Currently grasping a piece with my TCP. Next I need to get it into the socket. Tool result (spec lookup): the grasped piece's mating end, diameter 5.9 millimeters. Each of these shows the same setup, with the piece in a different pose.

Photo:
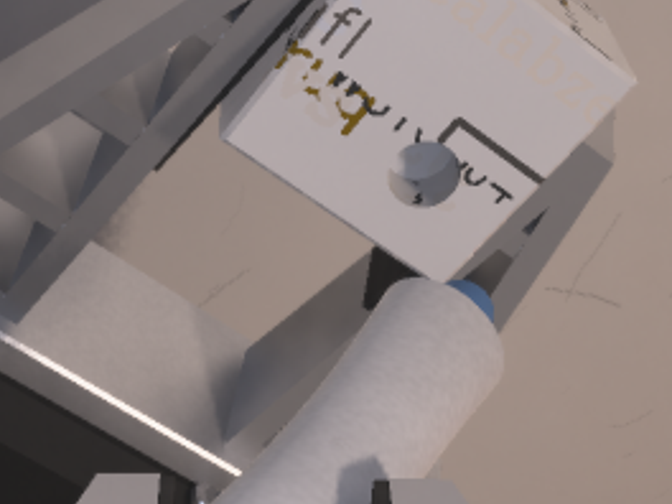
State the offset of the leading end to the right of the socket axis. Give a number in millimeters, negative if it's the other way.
0.8

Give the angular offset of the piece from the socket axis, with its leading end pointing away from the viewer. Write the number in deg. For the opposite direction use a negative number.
12

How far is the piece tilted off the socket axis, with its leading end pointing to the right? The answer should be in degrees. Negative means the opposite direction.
23

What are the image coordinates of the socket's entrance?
[424, 175]

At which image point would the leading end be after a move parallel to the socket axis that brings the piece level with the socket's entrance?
[447, 241]

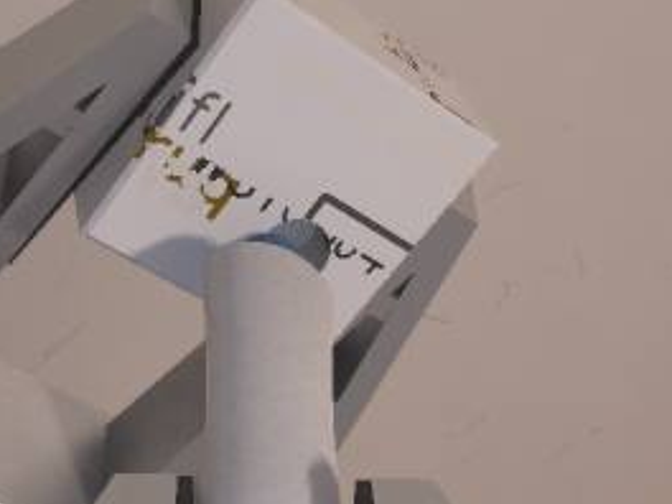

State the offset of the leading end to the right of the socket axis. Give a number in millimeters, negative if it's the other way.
-2.4

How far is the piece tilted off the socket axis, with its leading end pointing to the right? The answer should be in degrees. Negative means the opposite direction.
9

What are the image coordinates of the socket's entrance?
[294, 252]

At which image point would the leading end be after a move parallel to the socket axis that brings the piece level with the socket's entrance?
[266, 257]

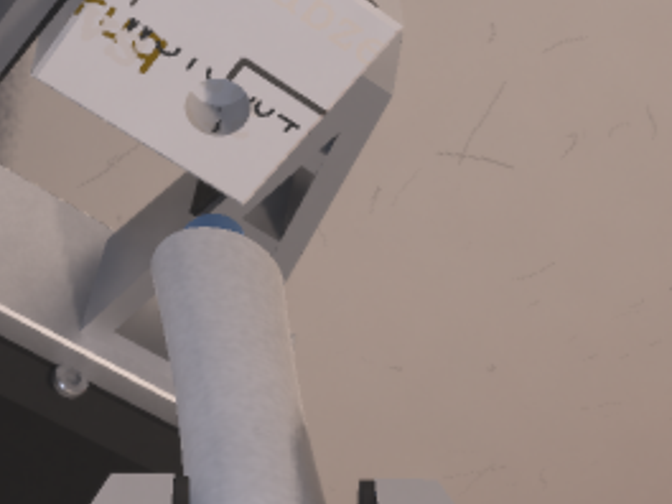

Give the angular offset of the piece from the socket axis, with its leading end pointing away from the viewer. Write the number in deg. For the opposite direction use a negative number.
5

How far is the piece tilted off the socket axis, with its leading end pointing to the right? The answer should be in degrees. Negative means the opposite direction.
-7

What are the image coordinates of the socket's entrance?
[217, 107]

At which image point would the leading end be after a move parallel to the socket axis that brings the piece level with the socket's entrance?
[217, 88]

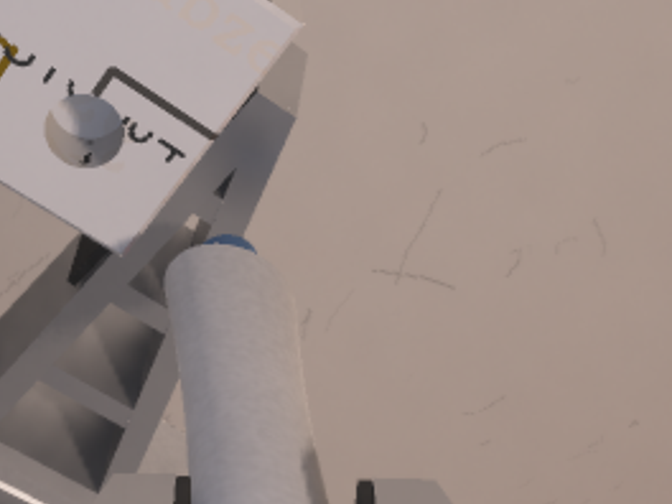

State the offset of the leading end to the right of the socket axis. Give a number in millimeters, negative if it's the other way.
12.7

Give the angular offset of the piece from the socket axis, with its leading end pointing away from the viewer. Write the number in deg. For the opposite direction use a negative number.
0

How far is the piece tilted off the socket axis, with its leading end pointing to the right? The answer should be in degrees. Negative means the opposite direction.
-3

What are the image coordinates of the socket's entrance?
[84, 131]

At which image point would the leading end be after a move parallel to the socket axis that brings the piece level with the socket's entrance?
[225, 259]

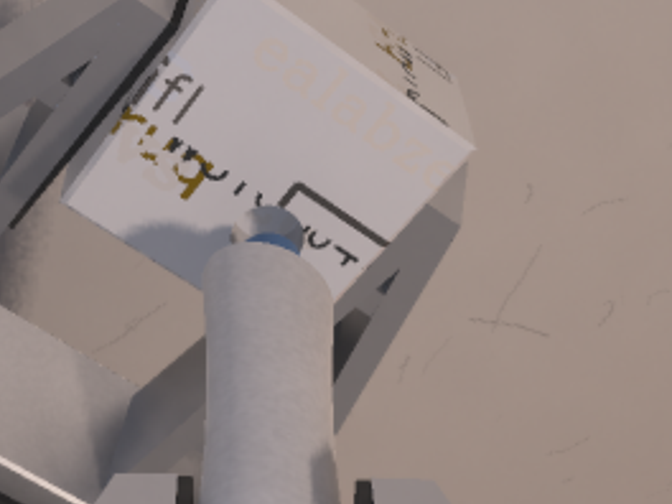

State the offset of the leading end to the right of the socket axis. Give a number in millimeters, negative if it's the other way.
0.0

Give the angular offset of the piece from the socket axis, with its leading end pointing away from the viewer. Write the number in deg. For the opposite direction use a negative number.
0

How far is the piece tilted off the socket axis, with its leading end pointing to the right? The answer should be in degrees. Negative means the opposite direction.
0

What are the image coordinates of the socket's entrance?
[267, 238]

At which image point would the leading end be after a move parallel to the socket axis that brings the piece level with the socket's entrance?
[267, 238]

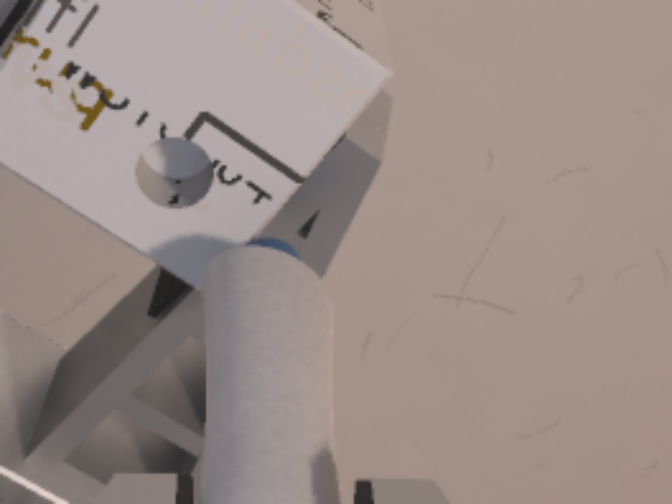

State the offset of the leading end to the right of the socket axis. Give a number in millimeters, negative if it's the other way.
8.5

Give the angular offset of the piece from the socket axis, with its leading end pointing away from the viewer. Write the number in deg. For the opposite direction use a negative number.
1

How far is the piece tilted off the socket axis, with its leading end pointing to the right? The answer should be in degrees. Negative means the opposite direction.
0

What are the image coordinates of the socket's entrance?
[174, 173]

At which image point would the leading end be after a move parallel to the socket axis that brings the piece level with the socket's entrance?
[267, 264]
